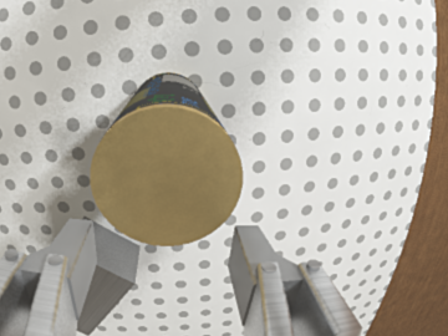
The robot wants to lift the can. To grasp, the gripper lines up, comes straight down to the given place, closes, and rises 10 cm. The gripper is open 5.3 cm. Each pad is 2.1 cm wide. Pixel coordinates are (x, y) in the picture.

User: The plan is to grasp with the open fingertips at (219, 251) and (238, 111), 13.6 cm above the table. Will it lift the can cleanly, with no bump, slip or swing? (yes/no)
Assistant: no
